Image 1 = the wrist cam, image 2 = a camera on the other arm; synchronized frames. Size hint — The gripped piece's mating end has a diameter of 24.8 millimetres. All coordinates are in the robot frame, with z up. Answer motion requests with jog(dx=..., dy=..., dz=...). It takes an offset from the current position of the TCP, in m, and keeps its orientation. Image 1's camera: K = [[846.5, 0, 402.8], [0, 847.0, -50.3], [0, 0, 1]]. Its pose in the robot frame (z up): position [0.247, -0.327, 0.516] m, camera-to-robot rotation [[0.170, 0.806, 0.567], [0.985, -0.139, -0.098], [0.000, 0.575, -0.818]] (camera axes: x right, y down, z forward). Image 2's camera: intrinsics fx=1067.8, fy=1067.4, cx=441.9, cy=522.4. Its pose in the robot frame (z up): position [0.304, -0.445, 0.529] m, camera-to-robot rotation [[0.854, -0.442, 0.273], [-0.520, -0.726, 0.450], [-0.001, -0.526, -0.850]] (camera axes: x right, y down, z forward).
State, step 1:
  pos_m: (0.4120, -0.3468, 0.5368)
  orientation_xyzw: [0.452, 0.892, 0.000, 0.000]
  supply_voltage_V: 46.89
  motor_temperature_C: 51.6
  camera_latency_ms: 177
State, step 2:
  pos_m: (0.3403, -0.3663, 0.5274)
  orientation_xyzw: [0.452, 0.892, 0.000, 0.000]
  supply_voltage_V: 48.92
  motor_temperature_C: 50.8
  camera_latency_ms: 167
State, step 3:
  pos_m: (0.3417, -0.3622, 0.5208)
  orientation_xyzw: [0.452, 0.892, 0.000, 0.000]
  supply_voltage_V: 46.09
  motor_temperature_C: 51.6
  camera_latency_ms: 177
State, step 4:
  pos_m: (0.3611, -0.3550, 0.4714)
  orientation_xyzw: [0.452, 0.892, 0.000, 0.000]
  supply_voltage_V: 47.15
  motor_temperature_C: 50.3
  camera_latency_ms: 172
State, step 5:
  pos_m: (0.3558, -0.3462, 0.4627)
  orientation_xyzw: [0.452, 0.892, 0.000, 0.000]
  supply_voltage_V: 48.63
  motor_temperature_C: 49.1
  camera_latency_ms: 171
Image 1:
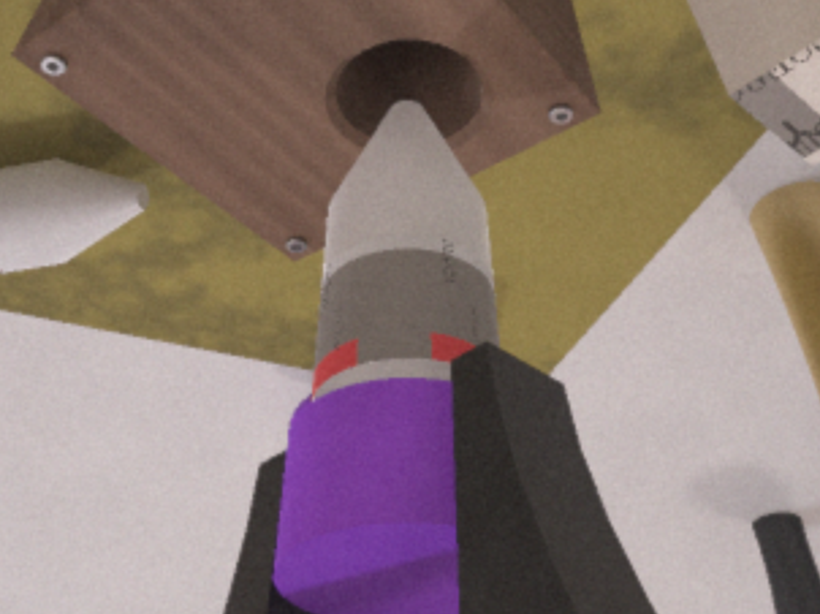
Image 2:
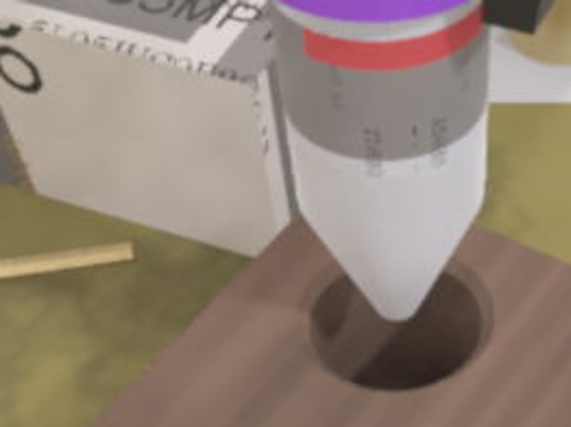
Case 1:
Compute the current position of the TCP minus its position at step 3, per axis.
(0.0141, 0.0160, -0.0581)
